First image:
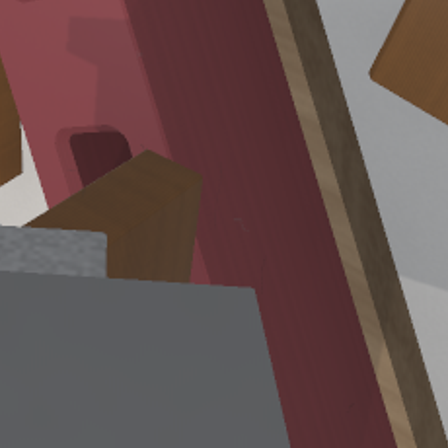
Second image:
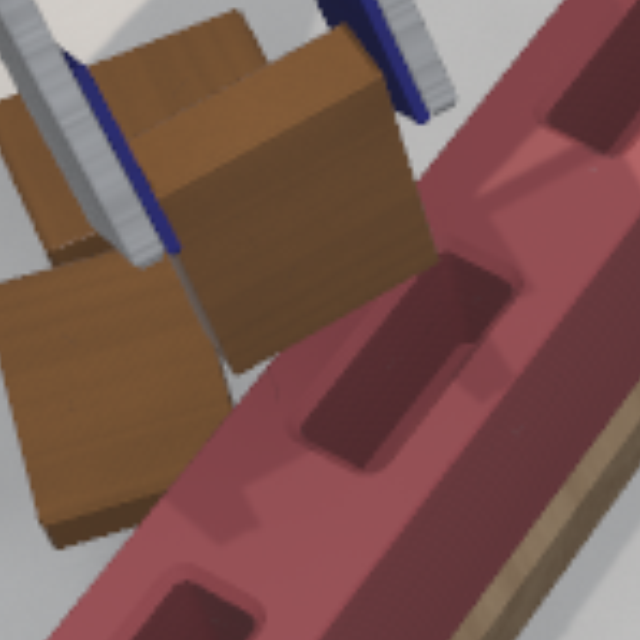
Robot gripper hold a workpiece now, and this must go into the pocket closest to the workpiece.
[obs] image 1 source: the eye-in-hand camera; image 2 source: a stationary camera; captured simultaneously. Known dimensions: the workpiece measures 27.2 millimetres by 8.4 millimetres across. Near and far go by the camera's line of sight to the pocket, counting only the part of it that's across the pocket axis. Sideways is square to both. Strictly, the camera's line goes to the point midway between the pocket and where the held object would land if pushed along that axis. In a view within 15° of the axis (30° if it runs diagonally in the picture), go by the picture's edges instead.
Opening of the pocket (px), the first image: (119, 238)
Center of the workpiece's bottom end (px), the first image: (166, 254)
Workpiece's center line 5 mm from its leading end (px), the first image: (143, 272)
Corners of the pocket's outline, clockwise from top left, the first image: (59, 137), (117, 134), (182, 345), (121, 335)
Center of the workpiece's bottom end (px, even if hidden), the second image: (322, 297)
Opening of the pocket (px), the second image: (406, 352)
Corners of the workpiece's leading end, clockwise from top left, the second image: (208, 330), (404, 220), (435, 264), (239, 376)
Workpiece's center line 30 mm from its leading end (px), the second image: (266, 152)
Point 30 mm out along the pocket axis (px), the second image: (366, 203)
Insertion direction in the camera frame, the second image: [-0.01, 0.46, 0.89]
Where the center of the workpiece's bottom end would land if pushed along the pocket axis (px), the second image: (328, 314)
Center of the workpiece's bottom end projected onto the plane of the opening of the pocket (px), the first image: (182, 240)
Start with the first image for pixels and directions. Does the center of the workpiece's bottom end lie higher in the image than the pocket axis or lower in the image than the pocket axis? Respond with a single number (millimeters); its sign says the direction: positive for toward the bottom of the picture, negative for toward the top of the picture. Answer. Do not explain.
+5.2
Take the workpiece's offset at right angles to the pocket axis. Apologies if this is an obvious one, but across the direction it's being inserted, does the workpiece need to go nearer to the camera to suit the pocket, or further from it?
further
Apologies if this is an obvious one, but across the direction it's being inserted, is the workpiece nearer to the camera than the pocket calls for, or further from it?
nearer
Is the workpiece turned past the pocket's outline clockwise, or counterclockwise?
clockwise
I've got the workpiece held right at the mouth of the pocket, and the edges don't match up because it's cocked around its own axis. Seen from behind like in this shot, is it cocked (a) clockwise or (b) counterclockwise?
a
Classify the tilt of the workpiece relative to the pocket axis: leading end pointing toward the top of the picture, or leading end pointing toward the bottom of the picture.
Down
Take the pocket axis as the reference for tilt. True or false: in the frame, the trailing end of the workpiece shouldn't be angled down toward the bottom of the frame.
False
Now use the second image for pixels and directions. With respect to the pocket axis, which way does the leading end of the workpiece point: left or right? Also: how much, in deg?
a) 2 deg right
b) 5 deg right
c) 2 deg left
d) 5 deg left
a
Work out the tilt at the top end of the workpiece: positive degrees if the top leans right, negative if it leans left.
-2°
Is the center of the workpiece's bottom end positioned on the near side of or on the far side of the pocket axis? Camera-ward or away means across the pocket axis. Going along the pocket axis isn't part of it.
Far side
